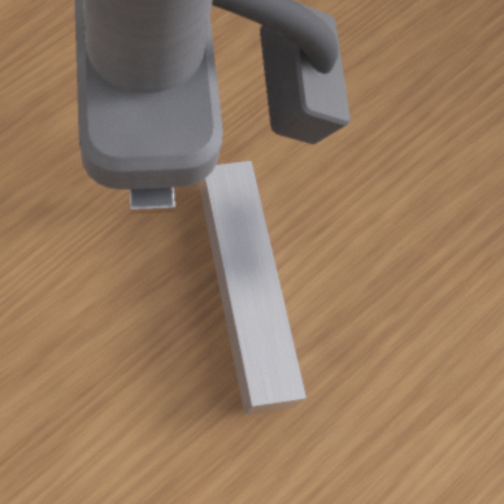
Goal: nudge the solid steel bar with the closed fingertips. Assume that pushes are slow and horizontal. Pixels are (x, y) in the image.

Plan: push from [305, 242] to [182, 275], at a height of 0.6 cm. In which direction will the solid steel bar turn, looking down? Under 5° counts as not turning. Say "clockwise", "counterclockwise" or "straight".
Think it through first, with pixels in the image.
In the image, it goes mostly left.
The center of mass is at [248, 283]. Projected to the push's height, it's at [246, 287].
The push's line passes above the center of mass.
Pushing left, above the center of mass, turns it counterclockwise.
Answer: counterclockwise
